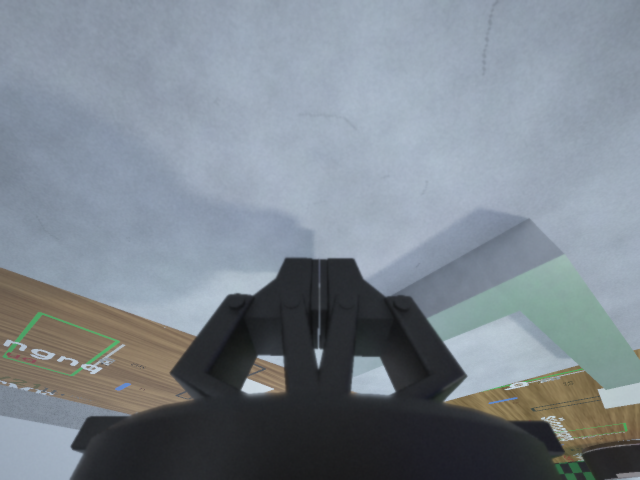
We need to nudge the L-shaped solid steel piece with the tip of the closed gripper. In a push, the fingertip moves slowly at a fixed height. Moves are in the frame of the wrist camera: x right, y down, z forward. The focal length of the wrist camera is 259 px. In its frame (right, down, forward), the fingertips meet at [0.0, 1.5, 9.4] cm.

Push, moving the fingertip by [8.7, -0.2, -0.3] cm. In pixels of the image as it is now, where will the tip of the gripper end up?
[566, 274]

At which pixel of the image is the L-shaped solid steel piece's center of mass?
[511, 324]

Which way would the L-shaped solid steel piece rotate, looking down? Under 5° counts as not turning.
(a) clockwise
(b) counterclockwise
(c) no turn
a

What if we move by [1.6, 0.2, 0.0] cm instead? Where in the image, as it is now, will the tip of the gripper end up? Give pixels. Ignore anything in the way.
[363, 286]
